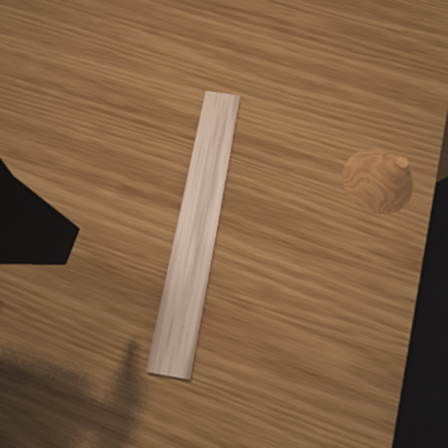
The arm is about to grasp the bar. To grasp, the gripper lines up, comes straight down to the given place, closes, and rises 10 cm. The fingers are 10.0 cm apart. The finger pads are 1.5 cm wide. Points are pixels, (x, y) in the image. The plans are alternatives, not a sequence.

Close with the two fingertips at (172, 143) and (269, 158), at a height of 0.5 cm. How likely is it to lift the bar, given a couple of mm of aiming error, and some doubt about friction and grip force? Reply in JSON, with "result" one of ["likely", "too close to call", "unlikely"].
{"result": "likely"}

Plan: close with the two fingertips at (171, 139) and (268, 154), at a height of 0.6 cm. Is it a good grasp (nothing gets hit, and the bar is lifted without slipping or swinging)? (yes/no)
yes

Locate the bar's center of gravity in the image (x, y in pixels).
(199, 217)

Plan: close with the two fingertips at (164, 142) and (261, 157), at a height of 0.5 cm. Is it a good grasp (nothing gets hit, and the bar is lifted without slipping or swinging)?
Yes.

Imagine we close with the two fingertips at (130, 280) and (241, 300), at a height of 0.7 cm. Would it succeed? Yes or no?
Yes

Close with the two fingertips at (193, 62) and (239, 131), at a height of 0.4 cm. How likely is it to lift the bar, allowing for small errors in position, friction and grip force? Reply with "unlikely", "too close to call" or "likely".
unlikely

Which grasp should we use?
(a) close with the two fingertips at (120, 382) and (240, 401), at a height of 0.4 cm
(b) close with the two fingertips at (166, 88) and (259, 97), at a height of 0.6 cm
(b)

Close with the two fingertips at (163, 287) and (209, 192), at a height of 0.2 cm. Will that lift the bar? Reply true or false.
false

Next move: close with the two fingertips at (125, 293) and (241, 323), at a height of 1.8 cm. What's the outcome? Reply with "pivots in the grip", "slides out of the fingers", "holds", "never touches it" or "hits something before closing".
never touches it

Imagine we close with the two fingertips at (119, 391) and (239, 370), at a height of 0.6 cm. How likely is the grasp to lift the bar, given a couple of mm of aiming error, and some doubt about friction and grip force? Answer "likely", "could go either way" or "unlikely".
unlikely
